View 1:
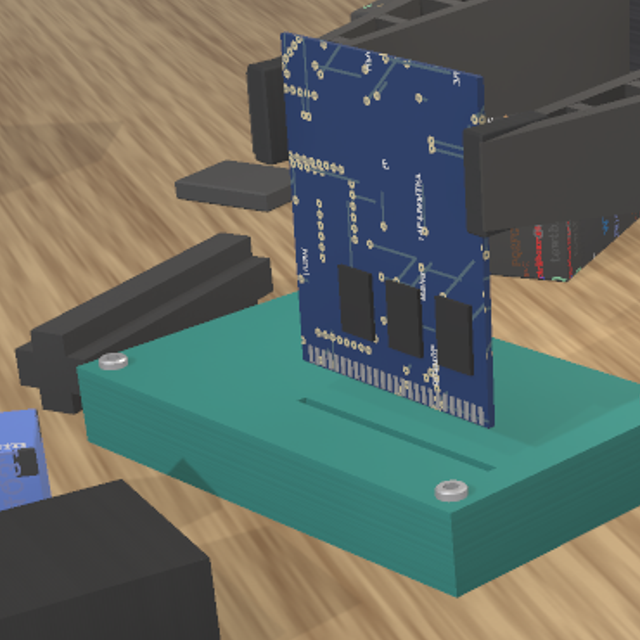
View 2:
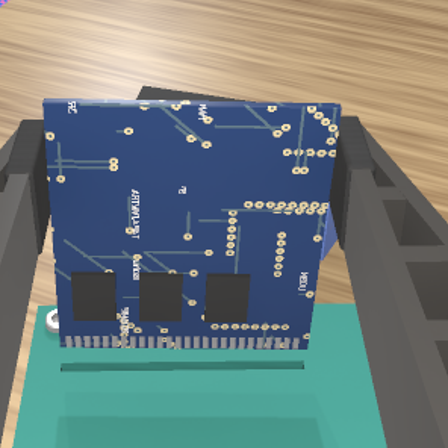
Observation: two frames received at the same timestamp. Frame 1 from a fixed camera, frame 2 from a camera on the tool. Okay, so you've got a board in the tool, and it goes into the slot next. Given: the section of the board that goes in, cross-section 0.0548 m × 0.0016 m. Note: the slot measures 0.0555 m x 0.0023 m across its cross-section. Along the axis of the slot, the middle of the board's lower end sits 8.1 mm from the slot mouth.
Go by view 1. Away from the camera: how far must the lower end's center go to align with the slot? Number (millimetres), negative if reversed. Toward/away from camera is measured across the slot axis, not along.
-0.9

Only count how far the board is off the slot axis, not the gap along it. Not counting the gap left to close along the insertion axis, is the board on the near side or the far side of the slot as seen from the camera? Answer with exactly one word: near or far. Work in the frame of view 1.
far

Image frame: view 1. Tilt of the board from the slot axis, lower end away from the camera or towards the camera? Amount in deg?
Towards, 1°

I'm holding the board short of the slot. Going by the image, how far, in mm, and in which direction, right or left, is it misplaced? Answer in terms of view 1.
1.1 mm, right

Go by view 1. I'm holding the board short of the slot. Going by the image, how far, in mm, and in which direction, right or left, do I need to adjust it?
1.1 mm, left

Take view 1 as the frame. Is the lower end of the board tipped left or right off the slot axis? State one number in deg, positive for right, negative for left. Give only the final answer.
-2

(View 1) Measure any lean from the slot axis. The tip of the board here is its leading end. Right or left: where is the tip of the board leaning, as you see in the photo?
left

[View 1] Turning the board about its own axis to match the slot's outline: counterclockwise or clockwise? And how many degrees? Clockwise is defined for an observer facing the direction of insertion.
Counterclockwise, 1°

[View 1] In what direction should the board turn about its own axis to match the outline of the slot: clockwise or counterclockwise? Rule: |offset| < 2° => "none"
none

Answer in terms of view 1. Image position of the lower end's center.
[395, 392]

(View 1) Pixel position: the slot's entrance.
[393, 433]

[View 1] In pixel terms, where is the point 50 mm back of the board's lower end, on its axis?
[382, 140]

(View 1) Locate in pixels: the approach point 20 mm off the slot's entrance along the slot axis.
[384, 337]

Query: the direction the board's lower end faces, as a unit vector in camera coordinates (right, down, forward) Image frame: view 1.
[-0.01, 0.92, 0.39]

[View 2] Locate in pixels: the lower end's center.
[184, 346]

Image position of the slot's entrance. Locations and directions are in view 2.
[183, 366]

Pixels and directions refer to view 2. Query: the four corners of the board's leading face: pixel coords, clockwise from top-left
[64, 341], [303, 344], [304, 350], [63, 348]

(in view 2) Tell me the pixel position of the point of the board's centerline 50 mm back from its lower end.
[190, 171]

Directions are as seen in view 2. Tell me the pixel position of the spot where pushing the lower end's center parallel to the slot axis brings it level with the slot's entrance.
[183, 371]

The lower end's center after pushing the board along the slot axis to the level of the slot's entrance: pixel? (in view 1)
[398, 430]
